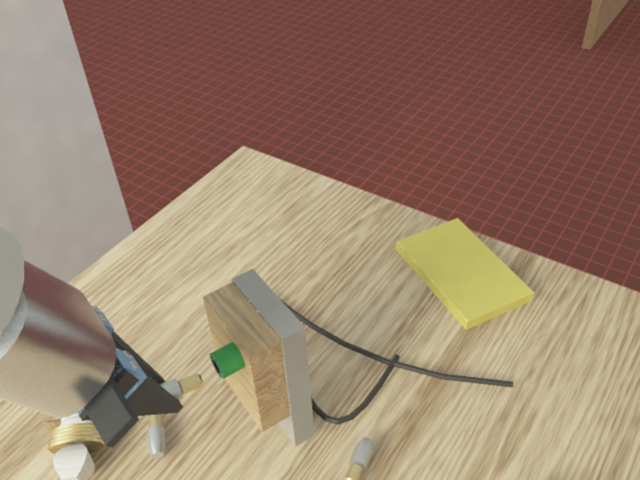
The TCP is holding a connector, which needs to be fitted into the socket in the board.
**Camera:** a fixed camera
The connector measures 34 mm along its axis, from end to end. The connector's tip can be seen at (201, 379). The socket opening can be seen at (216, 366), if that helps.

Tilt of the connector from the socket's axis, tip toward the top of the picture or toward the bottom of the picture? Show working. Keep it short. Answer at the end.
Tip at (201, 379)
10 mm back along its center line: (185, 385)
If it were straight, that would be at (186, 387)
The difference has a component of 1.9 px toward the top of the picture
At about 1.72 px/mm, that's 1.9 / 1.72 = 1.1 mm
Its tail end leans asin(1.1 / 10) = 6° that way, so its tip points toward the bottom of the picture
Final answer: down

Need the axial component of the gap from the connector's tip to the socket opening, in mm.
11.2 mm

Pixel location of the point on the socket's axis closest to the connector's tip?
(199, 375)

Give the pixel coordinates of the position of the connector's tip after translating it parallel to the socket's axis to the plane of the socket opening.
(218, 370)
